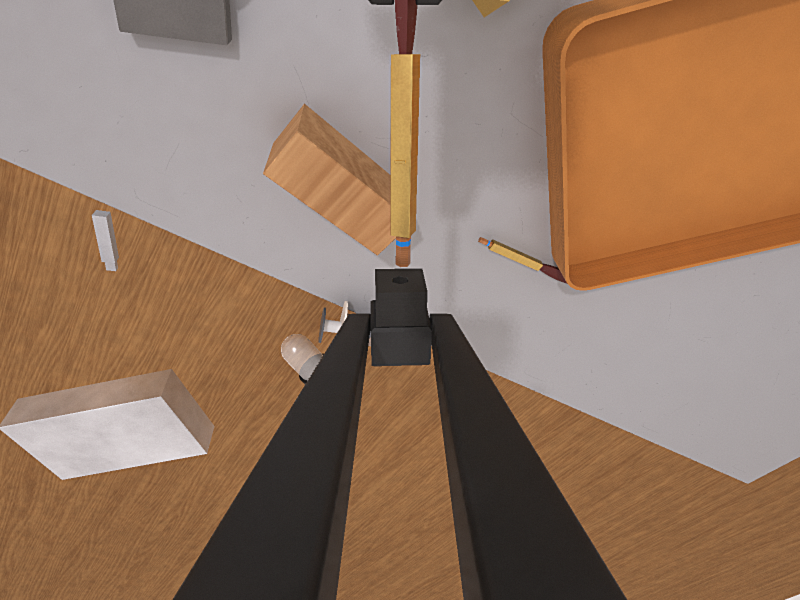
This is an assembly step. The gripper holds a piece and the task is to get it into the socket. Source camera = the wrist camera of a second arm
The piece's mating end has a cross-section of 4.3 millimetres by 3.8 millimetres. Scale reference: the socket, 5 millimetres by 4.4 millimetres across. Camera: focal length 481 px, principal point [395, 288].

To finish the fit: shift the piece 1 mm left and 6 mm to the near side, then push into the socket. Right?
Not yet. Twist the piece 22 degrees counterclockwise, as seen from its rear end. Then make that move, and slide it straight in.
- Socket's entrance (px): [400, 279]
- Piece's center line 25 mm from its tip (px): [404, 179]
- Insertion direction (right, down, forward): [0.00, 0.88, 0.47]
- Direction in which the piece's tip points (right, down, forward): [0.00, 0.89, 0.46]
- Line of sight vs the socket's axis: 63 degrees
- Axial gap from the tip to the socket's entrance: 2 mm
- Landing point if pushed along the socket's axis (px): [402, 270]
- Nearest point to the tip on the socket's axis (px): [400, 273]
